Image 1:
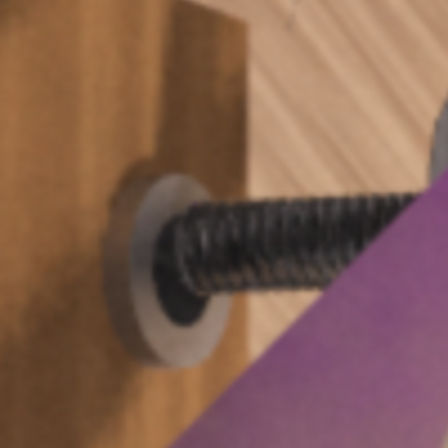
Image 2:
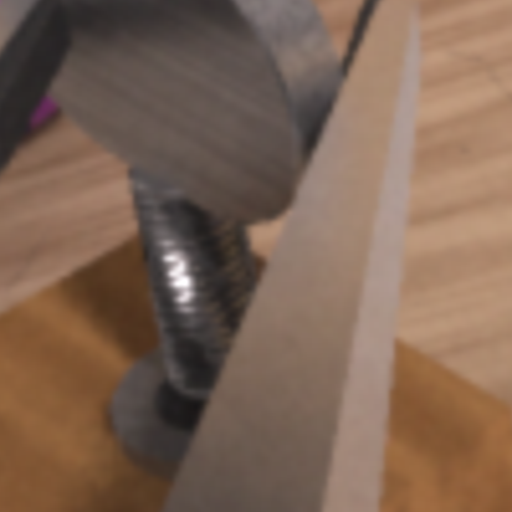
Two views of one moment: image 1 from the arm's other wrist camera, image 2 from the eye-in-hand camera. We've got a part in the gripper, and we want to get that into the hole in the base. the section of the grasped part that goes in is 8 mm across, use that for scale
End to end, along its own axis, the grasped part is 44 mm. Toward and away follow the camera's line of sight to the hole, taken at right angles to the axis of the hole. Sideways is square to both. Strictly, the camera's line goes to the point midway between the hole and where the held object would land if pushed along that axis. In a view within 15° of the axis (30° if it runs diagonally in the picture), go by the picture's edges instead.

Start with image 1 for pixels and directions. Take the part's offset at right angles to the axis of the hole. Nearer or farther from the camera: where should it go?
nearer
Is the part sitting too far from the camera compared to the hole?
Yes
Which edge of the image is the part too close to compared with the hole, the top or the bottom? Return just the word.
top
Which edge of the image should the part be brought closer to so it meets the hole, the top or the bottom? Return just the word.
bottom
